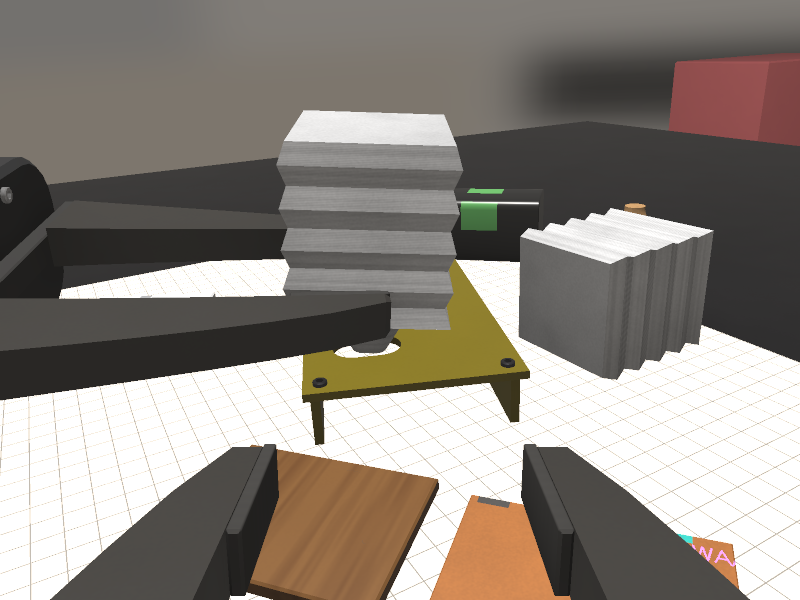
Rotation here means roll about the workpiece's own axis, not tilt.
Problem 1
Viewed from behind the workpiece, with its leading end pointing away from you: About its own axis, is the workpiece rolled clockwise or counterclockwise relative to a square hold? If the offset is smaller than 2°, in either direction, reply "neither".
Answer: clockwise
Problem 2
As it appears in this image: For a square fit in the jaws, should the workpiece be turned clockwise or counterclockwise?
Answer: counterclockwise
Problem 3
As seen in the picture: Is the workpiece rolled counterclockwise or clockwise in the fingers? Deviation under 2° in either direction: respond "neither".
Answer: clockwise
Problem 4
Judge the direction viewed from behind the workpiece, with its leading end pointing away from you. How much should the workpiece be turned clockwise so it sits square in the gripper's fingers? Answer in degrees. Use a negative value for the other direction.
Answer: -6.3
